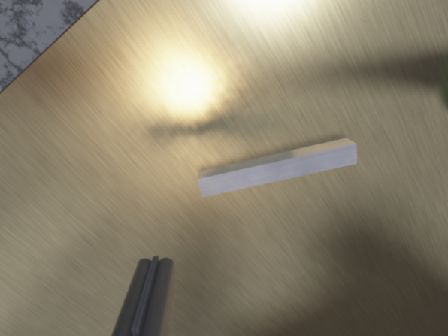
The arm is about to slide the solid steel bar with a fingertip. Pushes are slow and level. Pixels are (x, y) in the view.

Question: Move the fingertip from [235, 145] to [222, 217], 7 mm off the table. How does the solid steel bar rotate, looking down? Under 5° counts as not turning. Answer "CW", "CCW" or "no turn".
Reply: CCW
